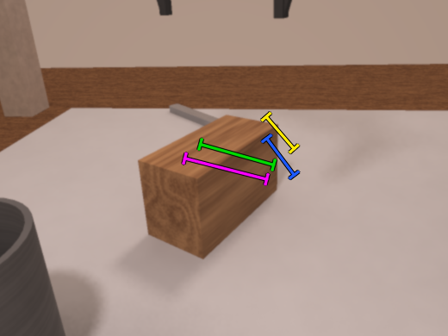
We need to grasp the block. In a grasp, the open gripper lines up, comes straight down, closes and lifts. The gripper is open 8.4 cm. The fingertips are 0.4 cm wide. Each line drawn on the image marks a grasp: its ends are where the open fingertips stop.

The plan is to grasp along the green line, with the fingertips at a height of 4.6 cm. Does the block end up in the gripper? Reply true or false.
true
